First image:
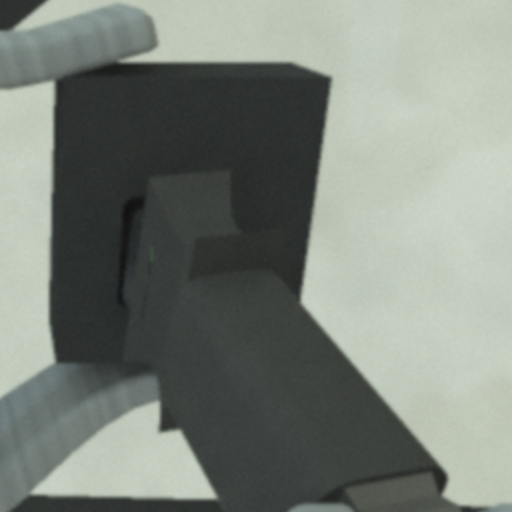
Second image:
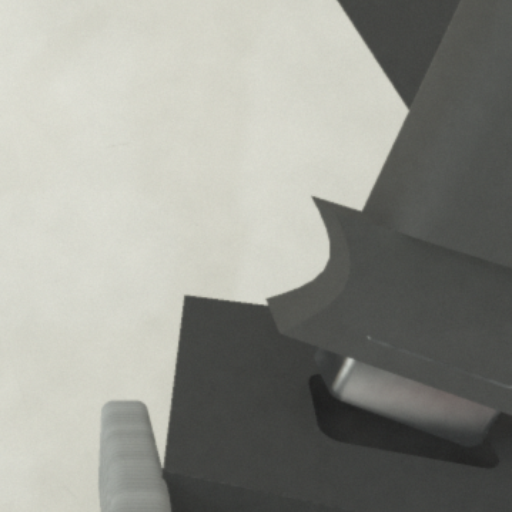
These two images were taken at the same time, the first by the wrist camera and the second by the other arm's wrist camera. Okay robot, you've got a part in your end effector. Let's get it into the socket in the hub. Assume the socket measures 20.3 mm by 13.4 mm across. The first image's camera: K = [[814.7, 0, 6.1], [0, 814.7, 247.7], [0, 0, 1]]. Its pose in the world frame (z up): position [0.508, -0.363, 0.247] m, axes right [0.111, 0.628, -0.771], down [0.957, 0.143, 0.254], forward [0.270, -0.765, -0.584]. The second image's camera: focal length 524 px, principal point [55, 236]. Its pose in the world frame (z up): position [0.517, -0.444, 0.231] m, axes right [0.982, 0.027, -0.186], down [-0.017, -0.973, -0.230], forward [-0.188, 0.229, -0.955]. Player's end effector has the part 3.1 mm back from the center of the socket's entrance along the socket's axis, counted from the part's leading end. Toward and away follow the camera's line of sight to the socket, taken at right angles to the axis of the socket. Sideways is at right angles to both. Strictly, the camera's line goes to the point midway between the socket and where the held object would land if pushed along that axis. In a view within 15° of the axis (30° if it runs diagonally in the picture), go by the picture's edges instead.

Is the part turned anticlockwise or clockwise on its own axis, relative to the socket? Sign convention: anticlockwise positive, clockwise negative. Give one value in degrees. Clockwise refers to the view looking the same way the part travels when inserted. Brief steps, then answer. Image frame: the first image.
Across its tip, its midline runs from [127, 254] to [188, 247]
Matched to the socket, that would run from [127, 254] to [188, 248]
So it's rolled about 0°
Final answer: 0
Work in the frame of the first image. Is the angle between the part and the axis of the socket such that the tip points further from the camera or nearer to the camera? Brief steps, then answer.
Tip at [158, 251]
30 mm back along its center line: [244, 377]
If it were straight, that would be at [204, 332]
The difference has a component of 64.6 px further from the camera
At about 6.79 px/mm, that's 64.6 / 6.79 = 9.5 mm
Its rear end leans asin(9.5 / 30) = 18° that way, so its tip points nearer to the camera
Final answer: nearer
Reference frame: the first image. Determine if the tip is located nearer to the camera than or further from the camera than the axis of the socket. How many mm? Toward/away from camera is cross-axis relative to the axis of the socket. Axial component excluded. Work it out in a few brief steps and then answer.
The first image: tip at [158, 251], socket at [160, 254]
The second image: tip at [387, 401], socket at [394, 416]
Let g be the gap along the axis, d the offset away from the first image's camera, and s the offset to the right in the first image
s ≈ 0.0 mm
In the first image it looks -0.7 mm out along the axis: 0.4 g + 0.92 d = -0.7
In the second image it looks 1.4 mm out along the axis: 0.79 g + 0.5 d + 0.35 s = 1.4
Solving: g = 3.1 mm, d = -2.1 mm
Final answer: nearer, 2.1 mm
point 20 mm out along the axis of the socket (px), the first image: [187, 303]
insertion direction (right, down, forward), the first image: [-0.02, -0.34, 0.94]
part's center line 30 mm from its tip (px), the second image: [505, 185]
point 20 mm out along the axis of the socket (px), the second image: [437, 288]
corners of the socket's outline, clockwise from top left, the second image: [306, 371], [462, 395], [507, 472], [320, 438]
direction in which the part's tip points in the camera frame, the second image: [-0.27, 0.92, 0.29]
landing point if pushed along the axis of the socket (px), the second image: [381, 419]
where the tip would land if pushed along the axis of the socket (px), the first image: [154, 244]
